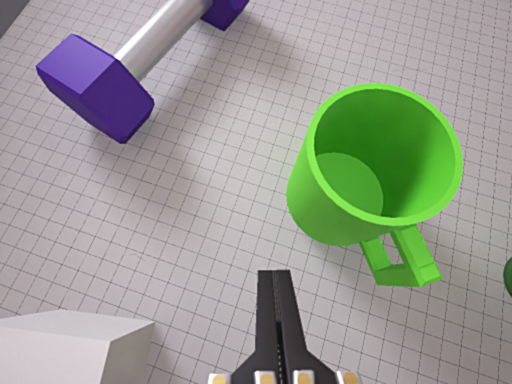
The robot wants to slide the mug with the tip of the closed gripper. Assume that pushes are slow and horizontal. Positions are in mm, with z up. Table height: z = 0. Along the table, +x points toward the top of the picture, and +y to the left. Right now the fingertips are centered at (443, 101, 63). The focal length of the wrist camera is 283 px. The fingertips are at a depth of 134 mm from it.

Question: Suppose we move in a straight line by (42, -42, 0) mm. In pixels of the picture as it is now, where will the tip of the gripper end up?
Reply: (351, 197)

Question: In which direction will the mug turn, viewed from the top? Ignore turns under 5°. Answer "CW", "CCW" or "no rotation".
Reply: no rotation

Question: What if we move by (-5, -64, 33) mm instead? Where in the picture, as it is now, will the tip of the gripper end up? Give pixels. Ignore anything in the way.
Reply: (459, 298)

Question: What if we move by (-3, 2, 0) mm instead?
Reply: (269, 290)
